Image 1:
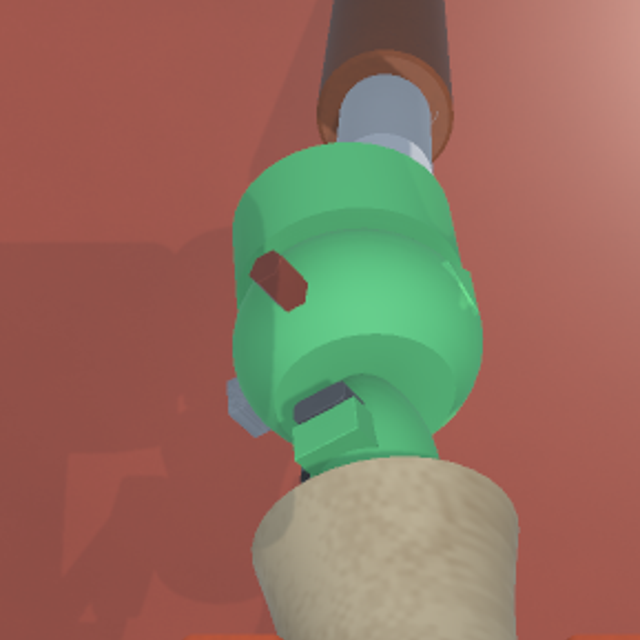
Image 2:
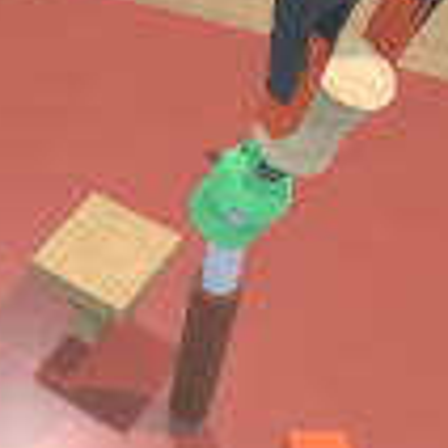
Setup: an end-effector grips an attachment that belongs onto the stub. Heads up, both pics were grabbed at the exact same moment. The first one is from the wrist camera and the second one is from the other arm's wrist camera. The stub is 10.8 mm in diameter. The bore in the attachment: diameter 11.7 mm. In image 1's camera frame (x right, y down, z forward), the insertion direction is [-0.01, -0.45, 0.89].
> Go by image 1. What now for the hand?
Tilt the attachment's rear end 8.2° to the left and 17.5° toward the viewer, pivoting on its leading end. Shift the attachment 3.9 mm to the right. Then push it straight on.
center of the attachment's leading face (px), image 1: (341, 227)
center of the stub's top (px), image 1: (382, 181)
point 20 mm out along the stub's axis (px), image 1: (380, 257)
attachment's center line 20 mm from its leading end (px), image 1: (361, 370)
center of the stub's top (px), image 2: (228, 239)
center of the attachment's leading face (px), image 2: (224, 215)
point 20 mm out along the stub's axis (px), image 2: (239, 194)
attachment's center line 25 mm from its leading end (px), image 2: (264, 169)
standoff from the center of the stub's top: 13.1 mm
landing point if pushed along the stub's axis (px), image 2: (217, 244)
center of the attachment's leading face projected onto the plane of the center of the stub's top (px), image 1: (346, 179)
